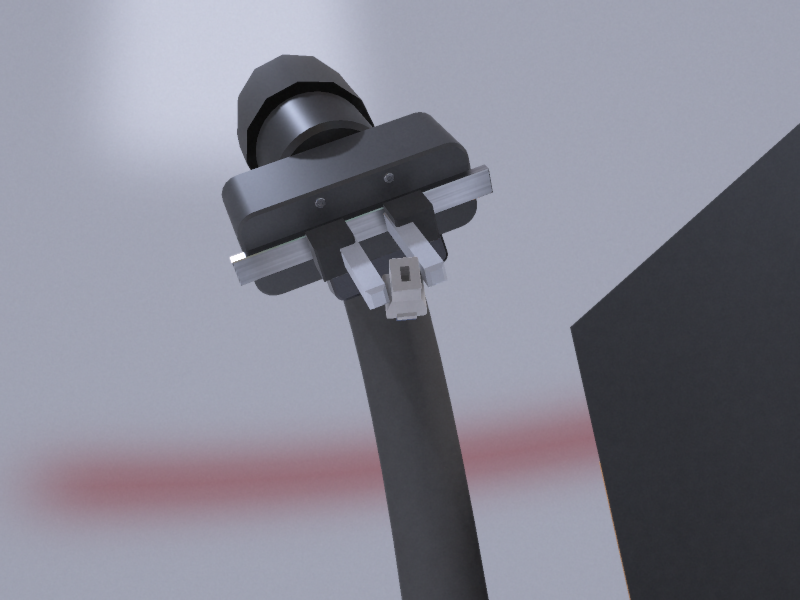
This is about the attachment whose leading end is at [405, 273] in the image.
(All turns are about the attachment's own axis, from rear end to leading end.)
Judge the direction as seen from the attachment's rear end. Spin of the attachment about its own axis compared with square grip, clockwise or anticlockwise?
Anticlockwise
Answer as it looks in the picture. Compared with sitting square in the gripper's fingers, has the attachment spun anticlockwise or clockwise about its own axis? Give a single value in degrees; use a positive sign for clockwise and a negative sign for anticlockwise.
17
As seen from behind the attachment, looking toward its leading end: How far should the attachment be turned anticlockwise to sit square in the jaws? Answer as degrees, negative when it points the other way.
-17
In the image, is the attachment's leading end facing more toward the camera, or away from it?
Toward
